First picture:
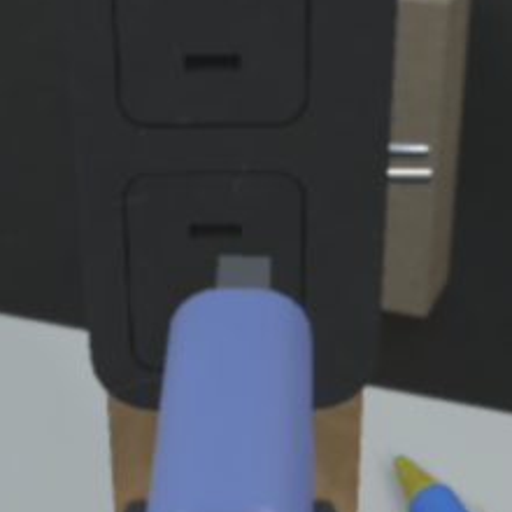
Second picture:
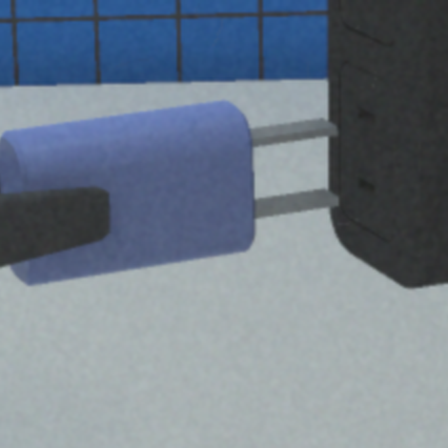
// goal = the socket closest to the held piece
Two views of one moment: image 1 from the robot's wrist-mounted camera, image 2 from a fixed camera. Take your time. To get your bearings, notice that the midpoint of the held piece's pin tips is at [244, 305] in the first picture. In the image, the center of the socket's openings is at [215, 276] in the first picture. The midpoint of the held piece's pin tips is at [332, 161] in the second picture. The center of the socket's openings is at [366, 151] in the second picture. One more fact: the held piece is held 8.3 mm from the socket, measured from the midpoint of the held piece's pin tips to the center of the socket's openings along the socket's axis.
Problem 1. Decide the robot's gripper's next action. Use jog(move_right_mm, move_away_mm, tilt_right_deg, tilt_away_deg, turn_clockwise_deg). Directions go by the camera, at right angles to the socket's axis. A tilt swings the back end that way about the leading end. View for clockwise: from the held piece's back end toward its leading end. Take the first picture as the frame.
jog(-3.7, 0.2, 2, -2, 0)
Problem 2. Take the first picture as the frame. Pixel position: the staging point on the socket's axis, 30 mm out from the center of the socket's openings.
[213, 399]
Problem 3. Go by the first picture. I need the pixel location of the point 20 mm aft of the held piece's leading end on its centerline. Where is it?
[239, 394]
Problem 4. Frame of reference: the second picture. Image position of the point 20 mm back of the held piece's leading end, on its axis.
[225, 177]
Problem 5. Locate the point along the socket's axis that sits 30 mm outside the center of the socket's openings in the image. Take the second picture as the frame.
[209, 172]
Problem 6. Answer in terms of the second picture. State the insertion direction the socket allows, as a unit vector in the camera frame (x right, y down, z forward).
[0.92, -0.16, 0.35]
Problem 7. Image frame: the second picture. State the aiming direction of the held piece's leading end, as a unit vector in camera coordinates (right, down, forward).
[0.94, -0.18, 0.31]
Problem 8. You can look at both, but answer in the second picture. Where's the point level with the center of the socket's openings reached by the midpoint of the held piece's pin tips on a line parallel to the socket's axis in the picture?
[375, 155]
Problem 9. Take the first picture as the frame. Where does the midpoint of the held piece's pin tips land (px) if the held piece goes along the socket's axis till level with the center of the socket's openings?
[244, 274]
